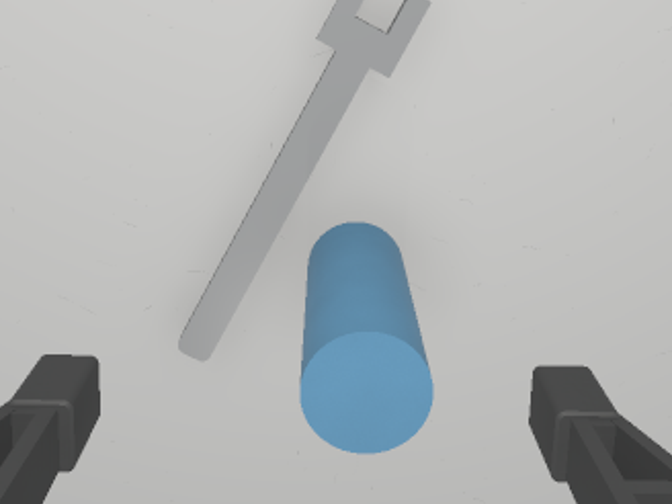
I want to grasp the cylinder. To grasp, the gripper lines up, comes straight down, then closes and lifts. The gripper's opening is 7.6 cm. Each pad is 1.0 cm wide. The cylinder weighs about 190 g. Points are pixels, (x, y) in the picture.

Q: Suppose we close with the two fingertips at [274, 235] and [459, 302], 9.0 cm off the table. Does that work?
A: No
